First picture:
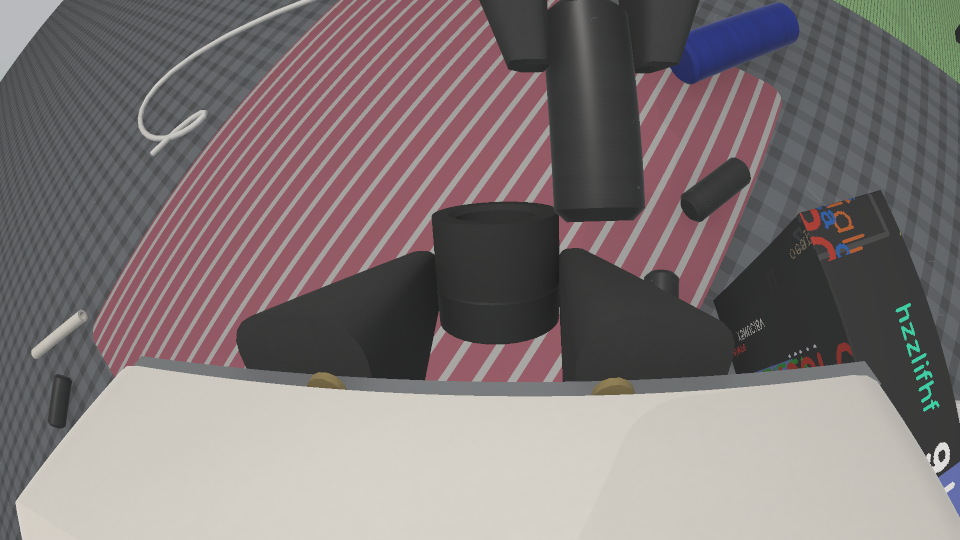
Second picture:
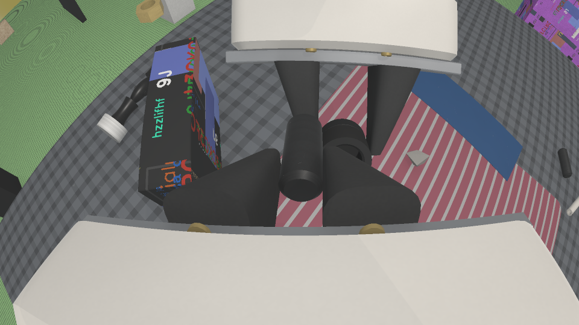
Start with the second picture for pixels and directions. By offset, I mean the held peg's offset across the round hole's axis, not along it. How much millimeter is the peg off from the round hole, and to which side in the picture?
17.6 mm to the left
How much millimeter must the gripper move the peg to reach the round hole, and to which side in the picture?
17.6 mm to the right
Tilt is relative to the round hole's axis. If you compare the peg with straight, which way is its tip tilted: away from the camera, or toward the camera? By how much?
Toward the camera, 12 degrees
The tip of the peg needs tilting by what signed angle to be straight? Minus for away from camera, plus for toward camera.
-12°
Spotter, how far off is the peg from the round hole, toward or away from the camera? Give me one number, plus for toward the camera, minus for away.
+19.7 mm
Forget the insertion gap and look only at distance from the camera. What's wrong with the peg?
Too close to the camera.
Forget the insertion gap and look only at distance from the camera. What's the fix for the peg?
Move it away from the camera.
